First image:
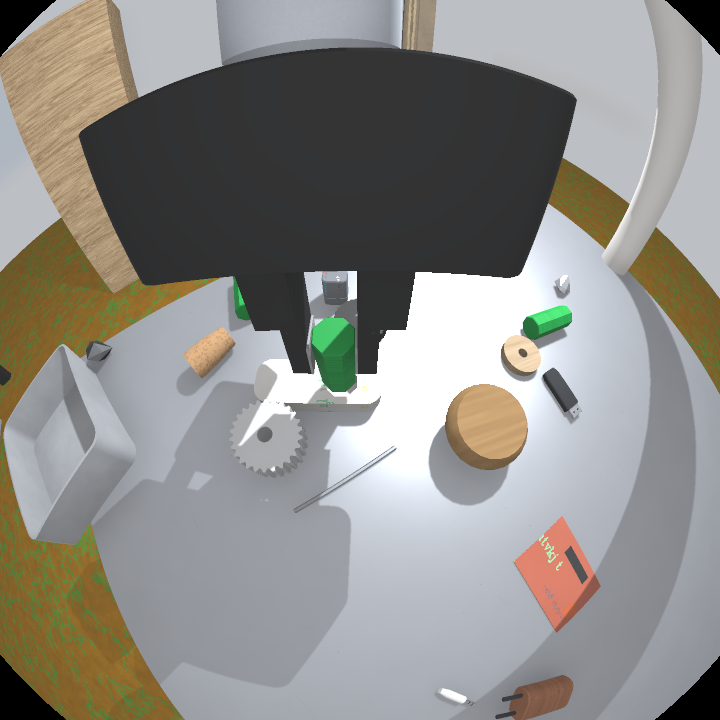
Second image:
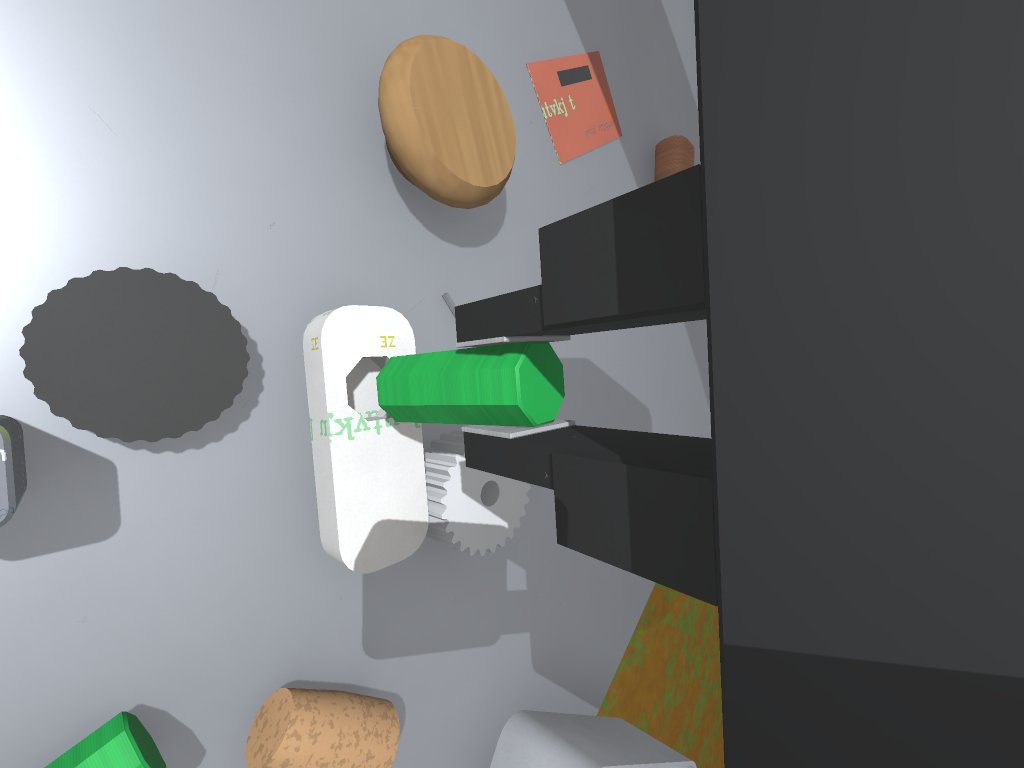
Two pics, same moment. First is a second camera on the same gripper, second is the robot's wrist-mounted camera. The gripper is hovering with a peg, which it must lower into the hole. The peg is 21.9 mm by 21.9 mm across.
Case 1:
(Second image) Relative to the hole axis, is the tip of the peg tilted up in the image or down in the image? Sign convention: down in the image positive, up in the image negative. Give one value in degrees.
1
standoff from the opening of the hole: 1.29 cm
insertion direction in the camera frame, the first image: [-0.01, 0.52, 0.85]
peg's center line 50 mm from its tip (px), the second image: [519, 383]
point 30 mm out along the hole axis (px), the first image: [338, 360]
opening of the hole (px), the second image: [377, 388]
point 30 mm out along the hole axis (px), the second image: [425, 387]
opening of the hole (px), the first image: [341, 381]
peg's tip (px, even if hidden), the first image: [339, 376]
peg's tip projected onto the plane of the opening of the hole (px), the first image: [340, 385]
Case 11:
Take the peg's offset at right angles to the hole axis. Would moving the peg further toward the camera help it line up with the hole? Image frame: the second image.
Yes
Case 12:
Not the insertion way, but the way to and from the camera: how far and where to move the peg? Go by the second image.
2.7 mm closer to the camera
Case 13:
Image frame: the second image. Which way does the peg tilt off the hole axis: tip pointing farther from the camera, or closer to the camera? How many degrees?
closer, 7 deg
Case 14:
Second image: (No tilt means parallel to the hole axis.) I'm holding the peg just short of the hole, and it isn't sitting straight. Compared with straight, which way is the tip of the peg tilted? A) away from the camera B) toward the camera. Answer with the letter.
B
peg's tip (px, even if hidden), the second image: [403, 388]
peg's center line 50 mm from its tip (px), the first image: [334, 343]
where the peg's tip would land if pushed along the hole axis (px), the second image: [384, 388]
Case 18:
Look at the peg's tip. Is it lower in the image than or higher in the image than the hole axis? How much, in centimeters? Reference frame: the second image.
lower, 0.02 cm
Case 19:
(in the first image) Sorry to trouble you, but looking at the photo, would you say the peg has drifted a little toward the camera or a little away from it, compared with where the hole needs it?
toward
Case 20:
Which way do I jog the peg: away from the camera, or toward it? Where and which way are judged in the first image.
away
